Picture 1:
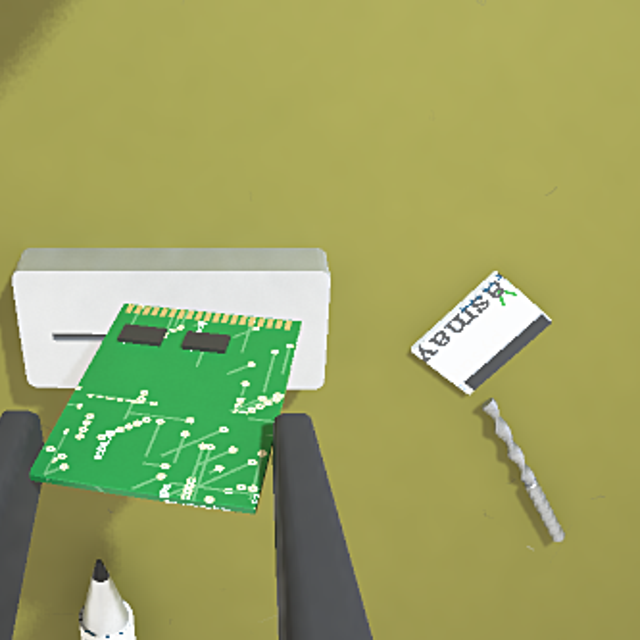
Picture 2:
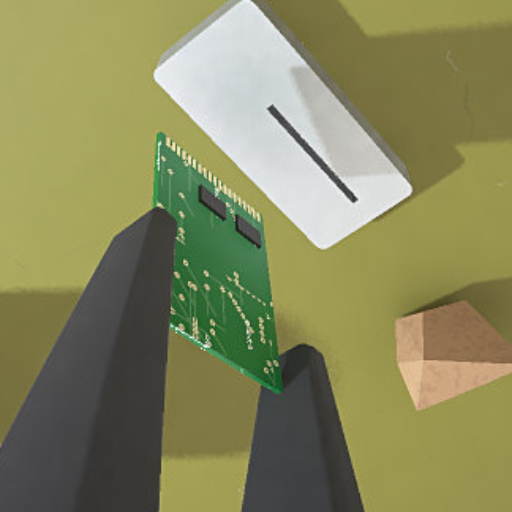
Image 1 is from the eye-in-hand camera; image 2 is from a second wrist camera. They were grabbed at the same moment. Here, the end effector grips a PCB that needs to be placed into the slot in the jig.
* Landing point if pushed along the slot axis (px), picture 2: (217, 143)
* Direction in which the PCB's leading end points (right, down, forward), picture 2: [-0.11, -0.60, 0.79]
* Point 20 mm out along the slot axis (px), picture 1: (123, 385)
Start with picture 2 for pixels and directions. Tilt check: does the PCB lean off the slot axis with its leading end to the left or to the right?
Left
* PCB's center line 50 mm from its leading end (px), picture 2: (218, 321)
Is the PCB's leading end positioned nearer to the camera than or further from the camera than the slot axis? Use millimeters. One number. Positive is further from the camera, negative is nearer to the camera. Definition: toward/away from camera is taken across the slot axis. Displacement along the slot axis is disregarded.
-2
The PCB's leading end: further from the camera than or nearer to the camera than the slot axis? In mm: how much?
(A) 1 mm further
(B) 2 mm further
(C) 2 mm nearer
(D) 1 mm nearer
C
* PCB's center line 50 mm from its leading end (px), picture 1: (152, 459)
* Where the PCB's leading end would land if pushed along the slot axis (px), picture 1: (213, 272)
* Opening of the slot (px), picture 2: (314, 155)
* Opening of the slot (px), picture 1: (131, 337)
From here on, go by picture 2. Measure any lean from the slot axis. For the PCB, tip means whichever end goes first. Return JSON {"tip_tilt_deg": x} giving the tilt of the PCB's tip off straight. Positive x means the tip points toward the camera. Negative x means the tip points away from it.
{"tip_tilt_deg": 8}
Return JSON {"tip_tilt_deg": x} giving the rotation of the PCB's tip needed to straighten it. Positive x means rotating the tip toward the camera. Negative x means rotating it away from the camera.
{"tip_tilt_deg": -8}
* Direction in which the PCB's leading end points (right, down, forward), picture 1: [0.19, -0.46, 0.87]
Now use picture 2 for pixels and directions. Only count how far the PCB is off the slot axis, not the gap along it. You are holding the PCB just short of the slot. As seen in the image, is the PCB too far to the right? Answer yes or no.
No
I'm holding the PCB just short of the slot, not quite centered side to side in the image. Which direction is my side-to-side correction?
Rightward.
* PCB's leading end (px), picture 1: (211, 314)
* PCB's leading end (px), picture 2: (211, 176)
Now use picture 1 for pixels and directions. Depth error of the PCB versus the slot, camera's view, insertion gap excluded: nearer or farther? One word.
nearer
